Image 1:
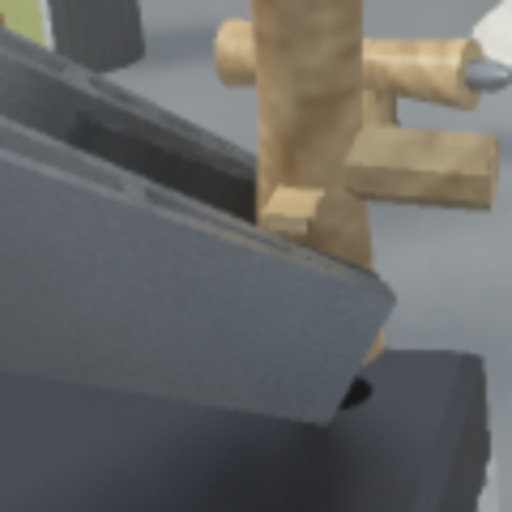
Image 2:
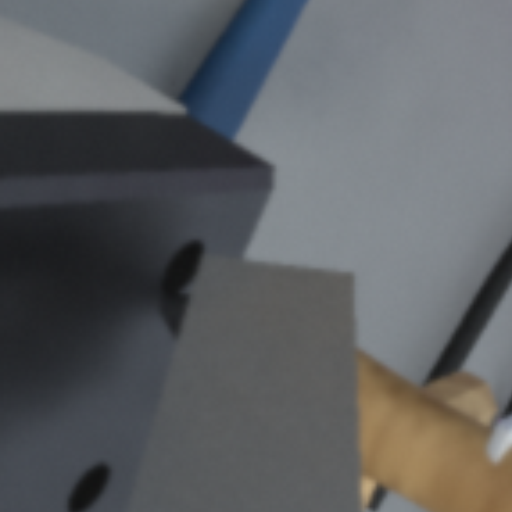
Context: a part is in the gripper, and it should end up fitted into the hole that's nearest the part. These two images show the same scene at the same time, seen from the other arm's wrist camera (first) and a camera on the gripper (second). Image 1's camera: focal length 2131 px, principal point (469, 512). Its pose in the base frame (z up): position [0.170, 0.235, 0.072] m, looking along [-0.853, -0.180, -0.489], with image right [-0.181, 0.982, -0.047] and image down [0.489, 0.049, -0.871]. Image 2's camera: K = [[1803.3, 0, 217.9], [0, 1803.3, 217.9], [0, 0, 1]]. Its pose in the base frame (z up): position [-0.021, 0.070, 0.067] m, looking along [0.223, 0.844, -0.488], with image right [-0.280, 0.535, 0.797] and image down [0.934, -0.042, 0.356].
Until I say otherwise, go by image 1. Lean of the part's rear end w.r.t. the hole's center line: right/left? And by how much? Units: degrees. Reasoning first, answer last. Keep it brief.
Tip at (320, 406)
30 mm back along its center line: (308, 62)
If it were straight, that would be at (274, 67)
The difference has a component of 34.0 px right
At about 13.62 px/mm, that's 34.0 / 13.62 = 2.5 mm
Its rear end leans asin(2.5 / 30) = 5° that way, so its tip points left
Answer: right, 5 degrees
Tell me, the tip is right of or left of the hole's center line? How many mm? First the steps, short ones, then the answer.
Tip at (320, 406), hole at (341, 392)
Gap along the axis ≈ 0.5 mm
Pushed straight in, it lands at (320, 411)
Its miss has a component of 22.7 px left
Scale that way ≈ 12.16 px/mm
Offset = 22.7 / 12.16 = 1.9 mm
Answer: left, 1.9 mm
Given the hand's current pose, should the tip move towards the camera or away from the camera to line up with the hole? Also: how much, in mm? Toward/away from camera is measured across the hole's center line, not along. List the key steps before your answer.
Image 1: tip at (320, 406), hole at (341, 392)
Image 2: tip at (166, 303), hole at (183, 268)
Let g be the gap along the axis, d the offset away from image 1's camera, and s the offset to the right in image 1
s ≈ -1.9 mm
In image 1 it looks -1.0 mm out along the axis: 0.84 g + 0.54 d = -1.0
In image 2 it looks 0.5 mm out along the axis: 0.89 g - 0.28 d + 0.36 s = 0.5
Solving: g = 0.5 mm, d = -2.6 mm
Answer: away, 2.6 mm
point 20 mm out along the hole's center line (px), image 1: (314, 176)
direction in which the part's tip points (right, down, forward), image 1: [-0.01, 0.82, 0.57]
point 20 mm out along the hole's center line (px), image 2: (378, 395)
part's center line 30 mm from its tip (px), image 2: (487, 485)
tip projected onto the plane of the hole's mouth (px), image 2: (162, 300)
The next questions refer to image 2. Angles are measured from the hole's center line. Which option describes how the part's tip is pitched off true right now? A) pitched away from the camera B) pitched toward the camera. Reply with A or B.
B
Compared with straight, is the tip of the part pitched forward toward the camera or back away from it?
The tip is pitched forward toward the camera.
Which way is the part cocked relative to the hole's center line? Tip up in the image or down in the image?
down
